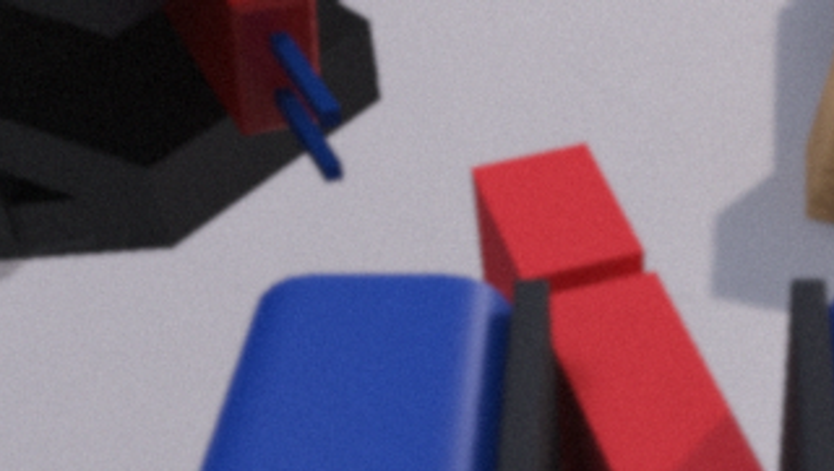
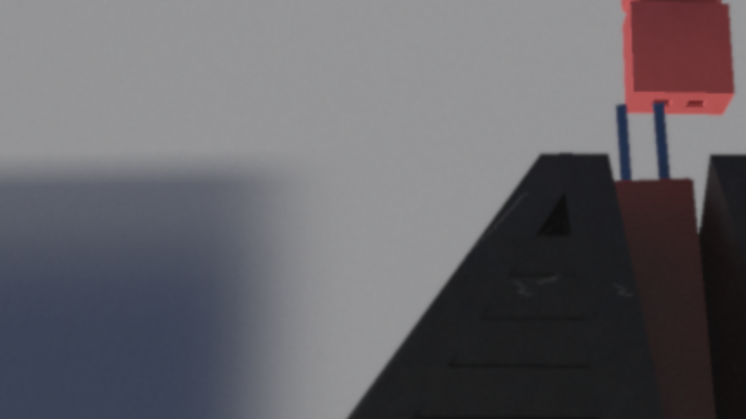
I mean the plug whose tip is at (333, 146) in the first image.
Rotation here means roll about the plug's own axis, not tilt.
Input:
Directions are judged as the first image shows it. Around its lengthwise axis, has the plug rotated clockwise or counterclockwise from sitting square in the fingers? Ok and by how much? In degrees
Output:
6° clockwise
